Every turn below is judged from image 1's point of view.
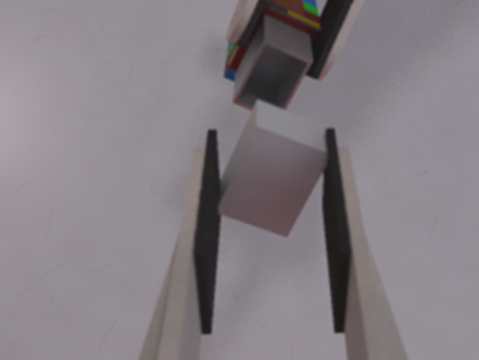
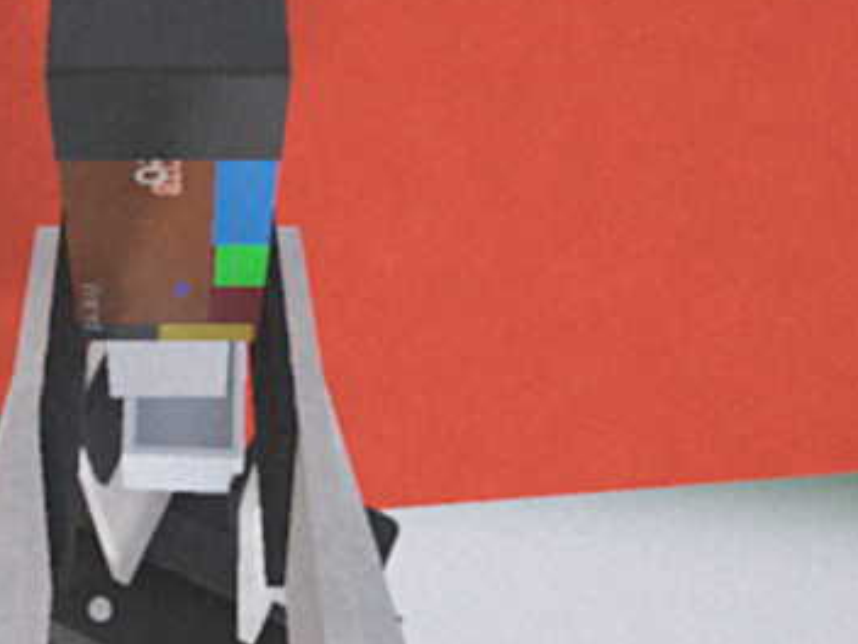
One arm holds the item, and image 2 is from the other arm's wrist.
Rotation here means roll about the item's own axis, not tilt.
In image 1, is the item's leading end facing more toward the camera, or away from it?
Away

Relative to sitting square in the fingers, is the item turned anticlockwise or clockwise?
Clockwise

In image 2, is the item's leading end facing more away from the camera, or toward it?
Toward
